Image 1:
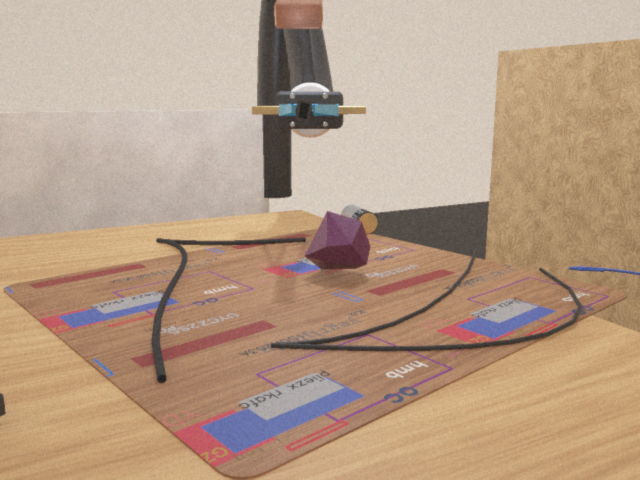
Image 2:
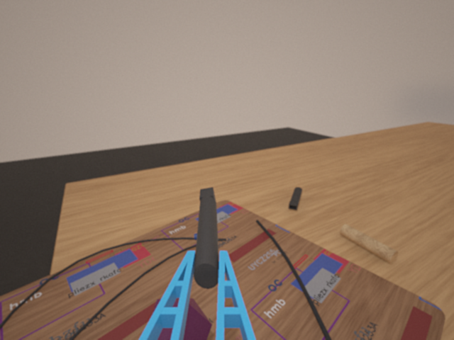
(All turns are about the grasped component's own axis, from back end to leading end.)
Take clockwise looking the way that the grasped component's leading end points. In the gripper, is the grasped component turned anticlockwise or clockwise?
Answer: Anticlockwise
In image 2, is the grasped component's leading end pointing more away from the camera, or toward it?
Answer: Away
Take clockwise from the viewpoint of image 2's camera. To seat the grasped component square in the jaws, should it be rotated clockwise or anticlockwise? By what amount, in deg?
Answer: Clockwise, 9 degrees
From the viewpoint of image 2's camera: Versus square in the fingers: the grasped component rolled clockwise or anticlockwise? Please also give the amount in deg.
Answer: Anticlockwise, 9 degrees
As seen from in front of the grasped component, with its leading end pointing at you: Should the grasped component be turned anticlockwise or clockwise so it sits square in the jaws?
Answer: Anticlockwise
